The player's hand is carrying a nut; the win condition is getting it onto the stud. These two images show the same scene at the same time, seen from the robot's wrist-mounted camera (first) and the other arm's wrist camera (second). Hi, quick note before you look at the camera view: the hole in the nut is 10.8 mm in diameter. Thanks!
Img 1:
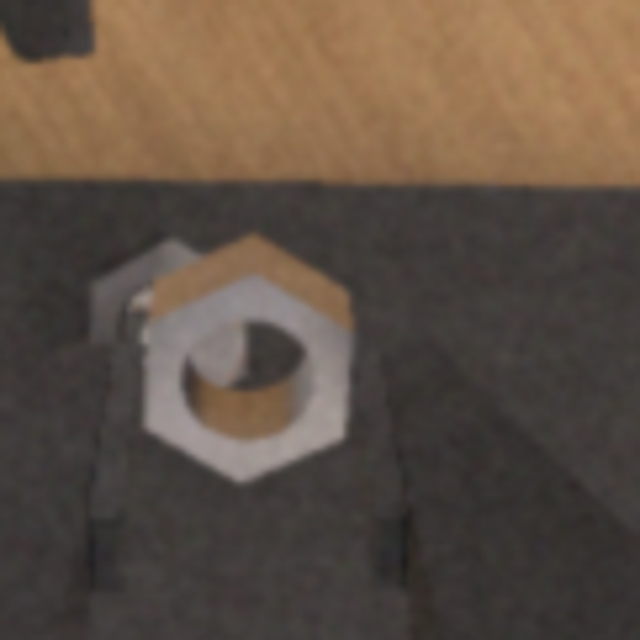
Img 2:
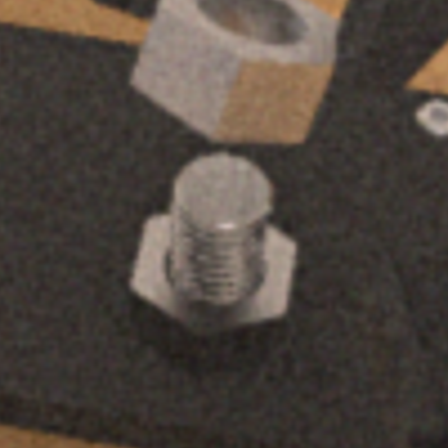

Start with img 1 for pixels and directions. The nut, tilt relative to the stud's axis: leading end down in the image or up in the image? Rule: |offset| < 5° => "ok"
Up

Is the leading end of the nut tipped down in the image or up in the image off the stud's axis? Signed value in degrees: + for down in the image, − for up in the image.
-18

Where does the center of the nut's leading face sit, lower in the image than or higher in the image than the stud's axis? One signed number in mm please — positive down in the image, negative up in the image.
-3.5

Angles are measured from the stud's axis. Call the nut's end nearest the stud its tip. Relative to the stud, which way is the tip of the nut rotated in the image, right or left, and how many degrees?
Right, 13 degrees

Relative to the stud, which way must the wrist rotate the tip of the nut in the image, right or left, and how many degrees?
Left, 13 degrees

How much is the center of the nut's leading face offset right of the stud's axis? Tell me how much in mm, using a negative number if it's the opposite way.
1.1
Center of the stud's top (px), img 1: (193, 347)
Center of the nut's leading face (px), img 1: (247, 334)
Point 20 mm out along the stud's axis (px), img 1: (241, 381)
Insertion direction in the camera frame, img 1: [-0.23, -0.04, 0.97]
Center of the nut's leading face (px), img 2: (220, 92)
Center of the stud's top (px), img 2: (223, 189)
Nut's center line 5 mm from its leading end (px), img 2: (238, 45)
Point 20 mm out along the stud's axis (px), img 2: (239, 45)
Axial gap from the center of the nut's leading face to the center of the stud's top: 17.2 mm
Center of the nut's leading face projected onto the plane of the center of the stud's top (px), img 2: (207, 214)
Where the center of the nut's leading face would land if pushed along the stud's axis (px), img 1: (205, 310)
